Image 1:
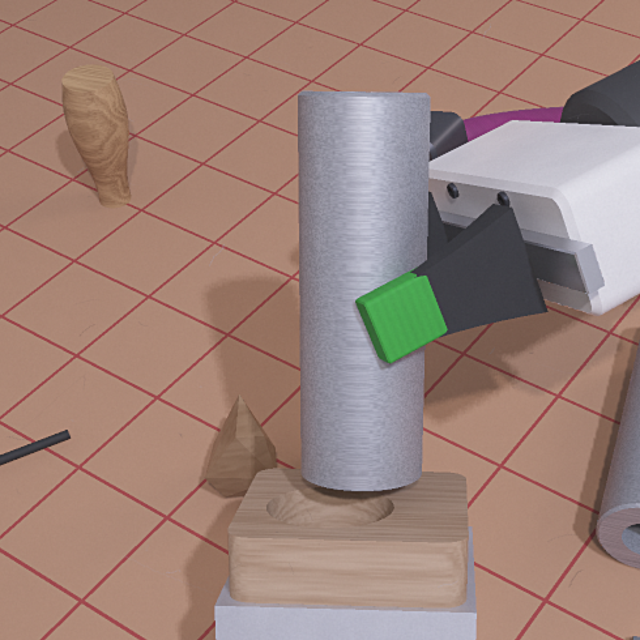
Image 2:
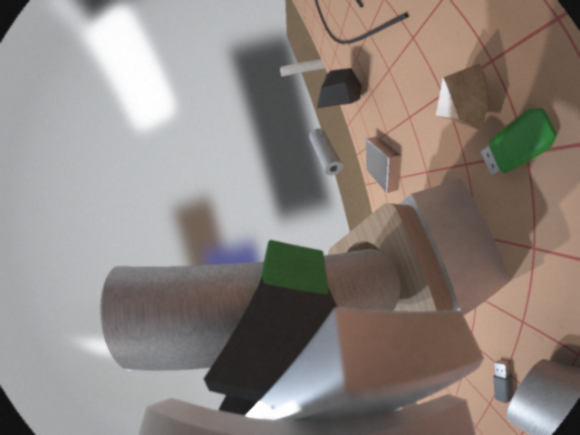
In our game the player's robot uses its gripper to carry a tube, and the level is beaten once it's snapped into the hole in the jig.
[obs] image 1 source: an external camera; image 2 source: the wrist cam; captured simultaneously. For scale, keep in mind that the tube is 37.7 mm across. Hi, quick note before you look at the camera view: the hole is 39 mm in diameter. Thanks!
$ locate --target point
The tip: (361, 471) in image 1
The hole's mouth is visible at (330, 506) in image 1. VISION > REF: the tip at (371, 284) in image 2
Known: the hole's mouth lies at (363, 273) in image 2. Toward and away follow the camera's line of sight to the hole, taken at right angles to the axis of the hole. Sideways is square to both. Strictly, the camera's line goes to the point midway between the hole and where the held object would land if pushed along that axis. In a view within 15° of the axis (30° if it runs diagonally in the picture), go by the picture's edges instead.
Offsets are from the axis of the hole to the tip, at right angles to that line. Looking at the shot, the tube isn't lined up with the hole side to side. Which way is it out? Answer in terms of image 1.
Right
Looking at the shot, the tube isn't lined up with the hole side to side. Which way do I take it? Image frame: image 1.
Left
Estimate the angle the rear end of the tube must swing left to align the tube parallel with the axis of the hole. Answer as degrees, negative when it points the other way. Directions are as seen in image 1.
0
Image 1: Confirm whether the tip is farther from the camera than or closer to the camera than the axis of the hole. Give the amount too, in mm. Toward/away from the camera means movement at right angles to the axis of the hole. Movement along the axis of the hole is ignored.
10 mm farther
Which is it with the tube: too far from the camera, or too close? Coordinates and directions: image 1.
Too far from the camera, 10 mm.
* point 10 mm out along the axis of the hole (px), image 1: (330, 475)
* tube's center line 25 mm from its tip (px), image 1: (362, 393)
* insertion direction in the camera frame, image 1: [-0.01, 0.96, 0.29]
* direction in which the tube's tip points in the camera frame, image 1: [-0.01, 0.95, 0.30]
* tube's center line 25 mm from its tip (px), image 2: (333, 295)
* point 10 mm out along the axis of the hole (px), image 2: (351, 276)
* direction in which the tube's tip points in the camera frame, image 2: [0.90, 0.00, 0.44]
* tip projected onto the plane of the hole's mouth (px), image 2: (381, 281)
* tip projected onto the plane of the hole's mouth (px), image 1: (361, 495)
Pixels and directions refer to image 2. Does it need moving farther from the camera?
Yes.
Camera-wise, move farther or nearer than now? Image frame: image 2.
Farther
